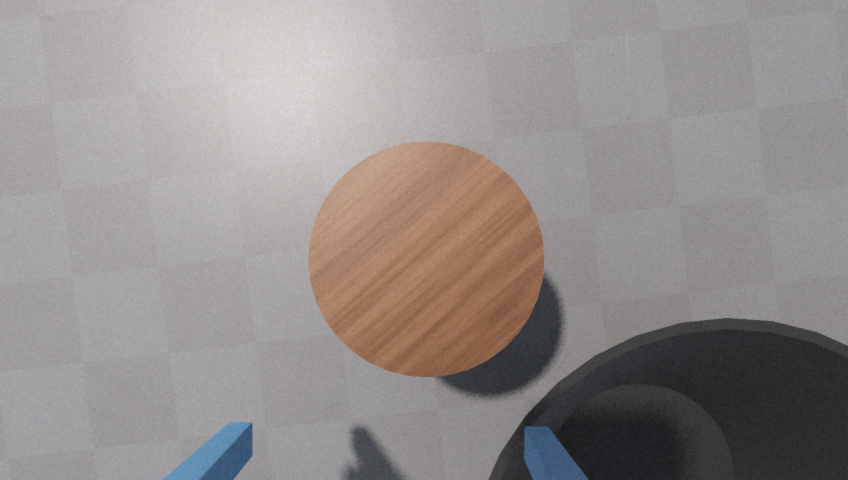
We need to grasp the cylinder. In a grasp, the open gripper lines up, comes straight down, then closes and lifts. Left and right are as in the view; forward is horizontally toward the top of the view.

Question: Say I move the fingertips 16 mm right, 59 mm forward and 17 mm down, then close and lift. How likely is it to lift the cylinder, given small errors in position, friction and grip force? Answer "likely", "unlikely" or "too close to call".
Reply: likely

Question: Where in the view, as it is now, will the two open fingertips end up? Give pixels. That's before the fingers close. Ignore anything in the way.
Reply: (318, 235) and (562, 239)

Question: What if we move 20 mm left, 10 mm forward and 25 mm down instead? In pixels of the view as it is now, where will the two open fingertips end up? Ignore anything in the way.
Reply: (220, 379) and (451, 382)

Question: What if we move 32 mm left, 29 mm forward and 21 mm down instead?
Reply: (177, 327) and (415, 330)

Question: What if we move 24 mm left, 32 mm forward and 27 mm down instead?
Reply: (209, 313) and (438, 316)

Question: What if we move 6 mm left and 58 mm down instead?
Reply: (288, 379) and (480, 382)

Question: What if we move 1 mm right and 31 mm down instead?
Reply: (284, 403) and (508, 406)

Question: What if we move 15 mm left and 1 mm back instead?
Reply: (199, 443) and (471, 447)

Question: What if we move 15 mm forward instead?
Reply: (252, 386) and (524, 390)
